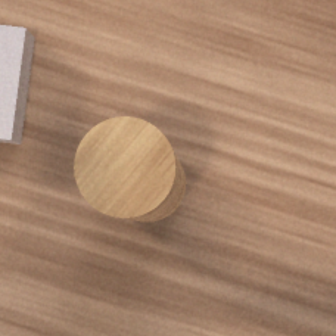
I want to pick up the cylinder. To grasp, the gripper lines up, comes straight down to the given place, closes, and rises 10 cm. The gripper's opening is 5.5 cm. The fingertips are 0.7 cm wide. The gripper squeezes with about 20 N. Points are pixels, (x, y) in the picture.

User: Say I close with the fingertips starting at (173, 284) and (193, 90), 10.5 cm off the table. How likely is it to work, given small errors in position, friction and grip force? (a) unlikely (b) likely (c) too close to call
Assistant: a
